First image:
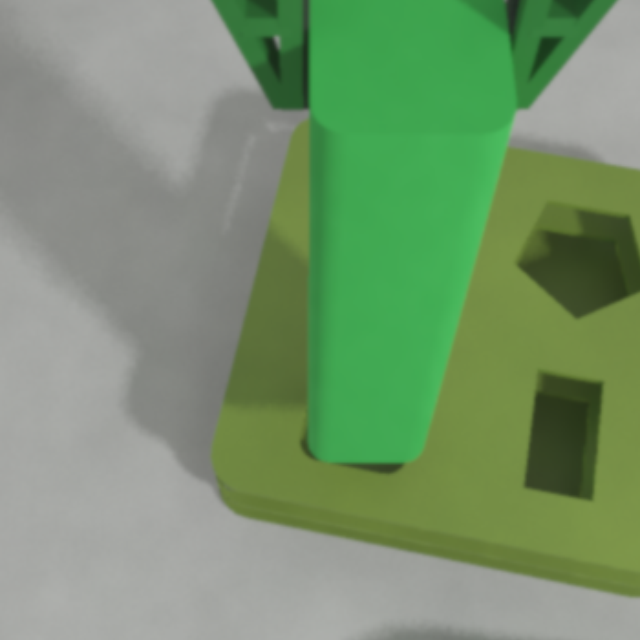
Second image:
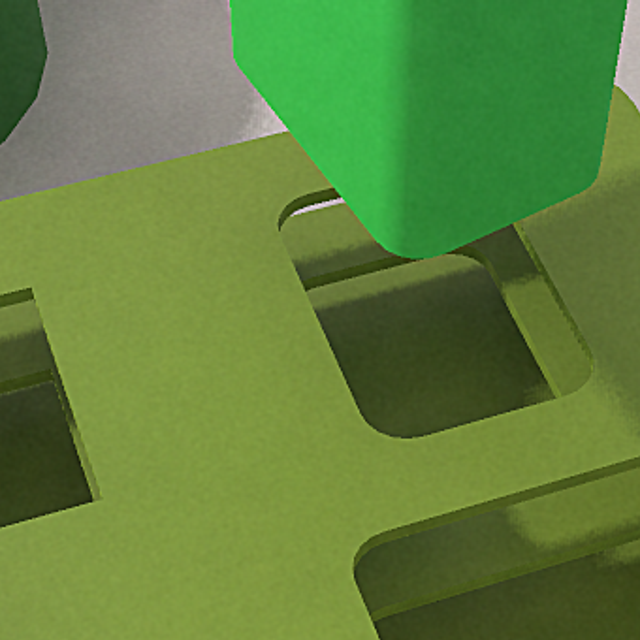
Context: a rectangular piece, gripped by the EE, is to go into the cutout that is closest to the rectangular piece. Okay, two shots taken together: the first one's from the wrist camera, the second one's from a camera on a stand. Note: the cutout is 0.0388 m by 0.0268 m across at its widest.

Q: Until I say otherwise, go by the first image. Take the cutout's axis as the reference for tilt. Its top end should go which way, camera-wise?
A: Toward the camera.

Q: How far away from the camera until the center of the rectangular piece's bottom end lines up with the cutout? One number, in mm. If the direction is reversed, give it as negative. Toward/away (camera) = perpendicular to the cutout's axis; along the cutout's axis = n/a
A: 6

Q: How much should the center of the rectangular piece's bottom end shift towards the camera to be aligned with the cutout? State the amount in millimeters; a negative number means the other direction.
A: -6

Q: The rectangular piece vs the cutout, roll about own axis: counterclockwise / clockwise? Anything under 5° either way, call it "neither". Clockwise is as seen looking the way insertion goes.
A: Counterclockwise

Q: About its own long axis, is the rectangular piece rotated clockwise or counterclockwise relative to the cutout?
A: Counterclockwise
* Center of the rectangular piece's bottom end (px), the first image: [364, 384]
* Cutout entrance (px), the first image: [363, 394]
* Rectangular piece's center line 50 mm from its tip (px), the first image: [377, 277]
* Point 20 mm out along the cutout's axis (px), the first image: [367, 364]
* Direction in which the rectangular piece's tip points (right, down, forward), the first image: [0.00, 0.48, 0.88]
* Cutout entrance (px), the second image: [431, 290]
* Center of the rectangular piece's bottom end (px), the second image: [412, 105]
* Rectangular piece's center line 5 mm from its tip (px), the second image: [414, 69]
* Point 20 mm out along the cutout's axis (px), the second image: [434, 158]
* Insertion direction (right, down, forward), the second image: [-0.01, 0.57, 0.82]
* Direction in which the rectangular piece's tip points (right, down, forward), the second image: [-0.03, 0.53, 0.85]
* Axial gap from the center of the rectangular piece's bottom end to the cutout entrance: 22 mm
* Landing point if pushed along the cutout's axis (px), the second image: [411, 255]
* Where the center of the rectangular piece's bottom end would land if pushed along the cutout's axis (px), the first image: [360, 415]
